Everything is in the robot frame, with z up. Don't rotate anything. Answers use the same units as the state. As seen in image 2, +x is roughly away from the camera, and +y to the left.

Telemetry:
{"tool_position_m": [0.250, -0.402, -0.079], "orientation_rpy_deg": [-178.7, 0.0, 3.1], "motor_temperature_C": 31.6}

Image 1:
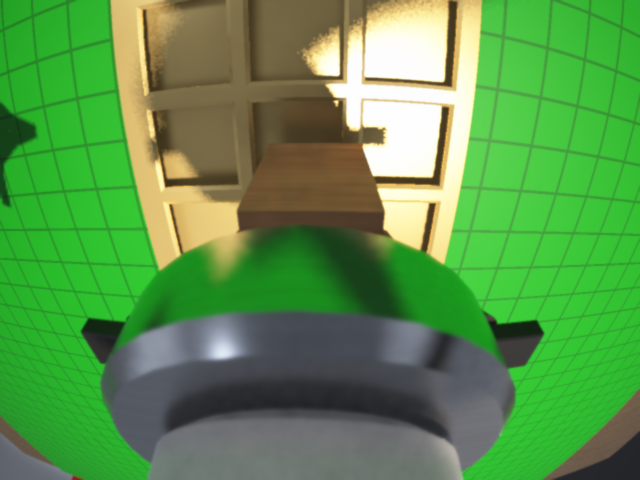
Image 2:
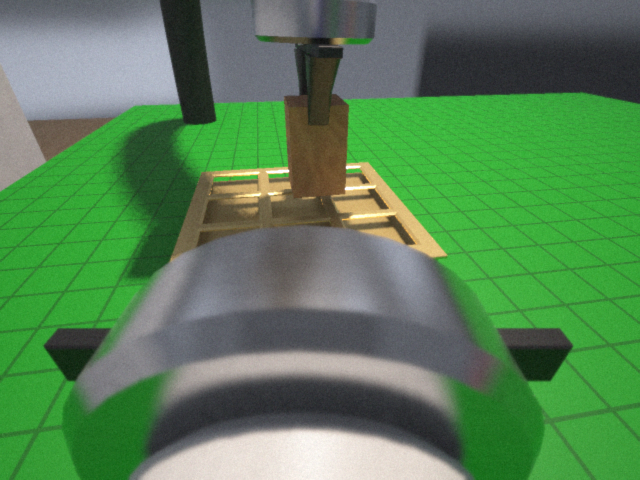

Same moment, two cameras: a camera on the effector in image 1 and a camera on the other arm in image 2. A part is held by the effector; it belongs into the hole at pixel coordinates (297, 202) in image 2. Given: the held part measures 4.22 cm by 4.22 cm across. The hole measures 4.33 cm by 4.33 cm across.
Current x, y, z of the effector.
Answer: [0.250, -0.402, -0.079]
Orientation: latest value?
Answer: [-178.7, 0.0, 3.1]
